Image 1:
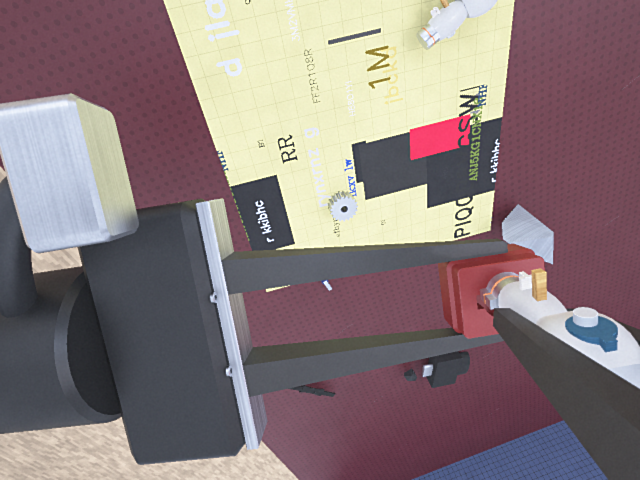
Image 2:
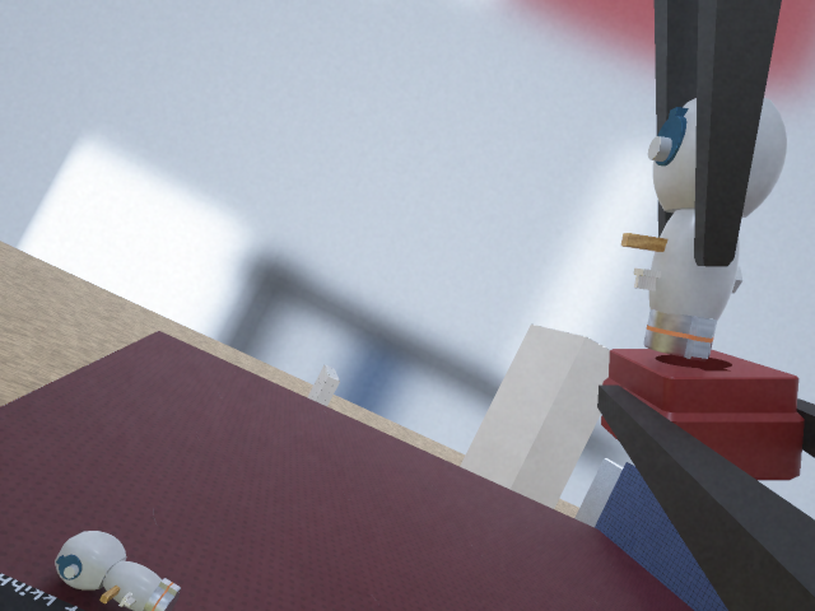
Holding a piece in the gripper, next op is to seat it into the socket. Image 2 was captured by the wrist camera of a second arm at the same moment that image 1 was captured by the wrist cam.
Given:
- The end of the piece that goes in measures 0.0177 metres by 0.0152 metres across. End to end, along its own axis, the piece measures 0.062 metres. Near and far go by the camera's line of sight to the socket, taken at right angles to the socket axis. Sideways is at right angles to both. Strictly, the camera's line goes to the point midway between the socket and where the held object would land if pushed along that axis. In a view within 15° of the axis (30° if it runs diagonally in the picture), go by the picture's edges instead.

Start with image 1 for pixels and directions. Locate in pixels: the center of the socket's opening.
[504, 298]

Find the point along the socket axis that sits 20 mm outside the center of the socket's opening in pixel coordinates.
[529, 315]

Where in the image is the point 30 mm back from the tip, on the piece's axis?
[546, 326]

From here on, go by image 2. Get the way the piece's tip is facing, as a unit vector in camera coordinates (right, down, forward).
[-0.15, 0.98, 0.10]

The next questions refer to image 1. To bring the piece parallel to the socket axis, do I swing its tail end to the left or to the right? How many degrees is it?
left, 1°

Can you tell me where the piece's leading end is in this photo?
[504, 288]

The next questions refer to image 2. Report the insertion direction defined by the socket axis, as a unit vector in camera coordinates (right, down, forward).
[0.00, 1.00, 0.10]

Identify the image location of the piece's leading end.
[675, 352]

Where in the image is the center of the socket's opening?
[692, 361]

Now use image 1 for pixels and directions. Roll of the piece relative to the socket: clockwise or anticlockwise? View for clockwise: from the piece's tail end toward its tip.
anticlockwise

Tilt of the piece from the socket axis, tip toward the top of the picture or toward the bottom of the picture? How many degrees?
up, 9°

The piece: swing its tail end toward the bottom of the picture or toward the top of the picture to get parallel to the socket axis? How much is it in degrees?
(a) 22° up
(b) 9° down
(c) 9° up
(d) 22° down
c

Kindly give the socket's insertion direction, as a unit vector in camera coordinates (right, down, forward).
[-0.01, -0.16, 0.99]

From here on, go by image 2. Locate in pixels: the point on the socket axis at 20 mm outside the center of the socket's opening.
[696, 283]

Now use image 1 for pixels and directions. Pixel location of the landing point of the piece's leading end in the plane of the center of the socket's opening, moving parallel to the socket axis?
[501, 287]

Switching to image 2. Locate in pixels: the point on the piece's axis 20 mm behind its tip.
[691, 275]

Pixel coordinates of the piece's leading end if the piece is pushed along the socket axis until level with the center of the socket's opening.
[674, 361]

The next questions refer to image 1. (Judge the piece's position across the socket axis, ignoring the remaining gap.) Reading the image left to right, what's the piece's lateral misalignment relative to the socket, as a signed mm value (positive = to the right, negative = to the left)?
-1.4 mm

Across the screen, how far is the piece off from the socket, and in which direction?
1.4 mm to the left

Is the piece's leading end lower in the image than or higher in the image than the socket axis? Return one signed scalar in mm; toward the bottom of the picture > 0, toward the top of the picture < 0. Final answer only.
-4.8

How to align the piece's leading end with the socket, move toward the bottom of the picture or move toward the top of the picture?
down

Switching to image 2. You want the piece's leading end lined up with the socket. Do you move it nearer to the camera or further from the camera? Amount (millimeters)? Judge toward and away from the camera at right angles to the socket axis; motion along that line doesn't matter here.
further, 2.9 mm

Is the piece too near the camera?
Yes
